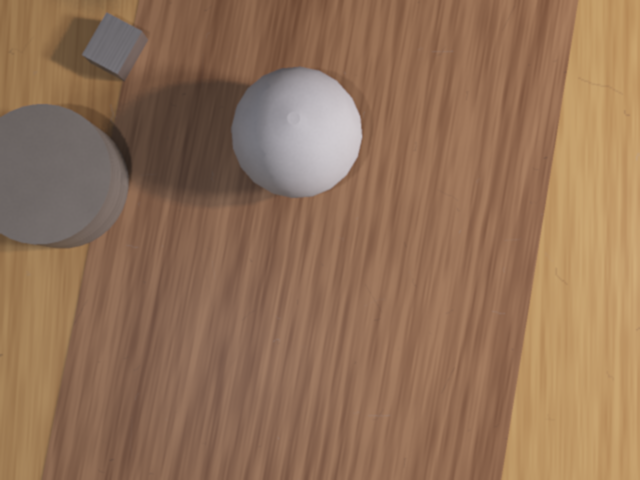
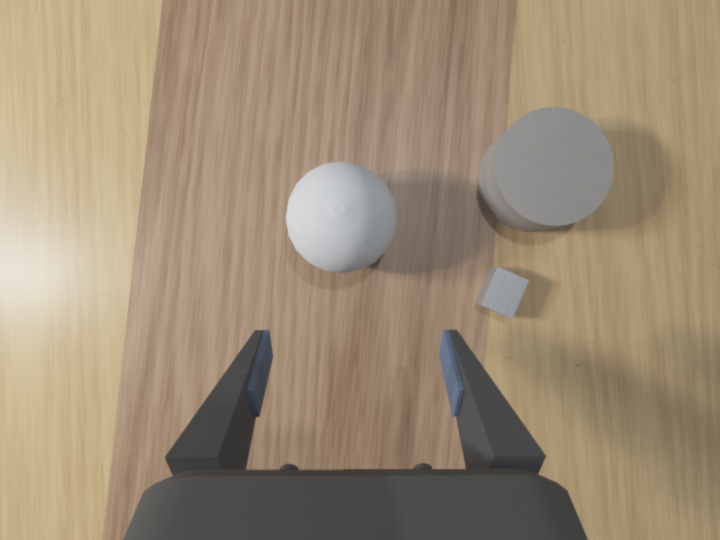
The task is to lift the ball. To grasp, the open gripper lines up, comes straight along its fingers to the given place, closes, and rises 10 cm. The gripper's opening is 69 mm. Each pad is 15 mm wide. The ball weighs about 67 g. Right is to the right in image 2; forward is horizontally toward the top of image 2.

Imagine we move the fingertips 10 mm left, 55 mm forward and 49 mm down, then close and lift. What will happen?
It's held firmly, and lifts cleanly.
